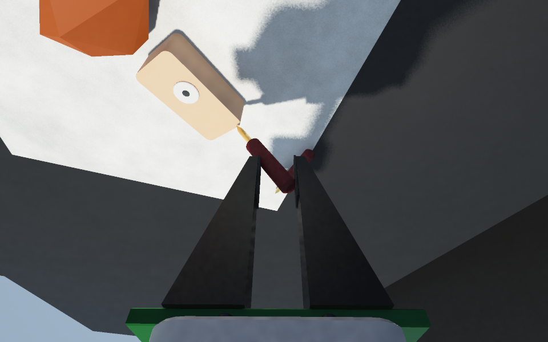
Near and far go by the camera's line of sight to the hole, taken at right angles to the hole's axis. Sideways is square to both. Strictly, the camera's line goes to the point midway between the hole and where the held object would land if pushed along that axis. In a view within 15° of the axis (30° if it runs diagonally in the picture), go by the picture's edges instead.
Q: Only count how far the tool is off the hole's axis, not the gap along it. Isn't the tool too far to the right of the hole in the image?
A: Yes
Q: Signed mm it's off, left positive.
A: -39.0 mm
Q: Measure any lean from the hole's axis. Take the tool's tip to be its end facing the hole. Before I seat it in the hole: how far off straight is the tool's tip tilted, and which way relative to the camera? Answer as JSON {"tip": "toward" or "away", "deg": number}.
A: {"tip": "away", "deg": 22}
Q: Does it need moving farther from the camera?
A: No.
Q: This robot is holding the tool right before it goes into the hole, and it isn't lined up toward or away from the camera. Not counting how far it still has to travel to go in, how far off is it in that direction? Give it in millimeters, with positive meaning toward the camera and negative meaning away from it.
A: -12.0 mm
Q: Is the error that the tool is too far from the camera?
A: Yes
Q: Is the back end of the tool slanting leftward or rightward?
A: It slants rightward.
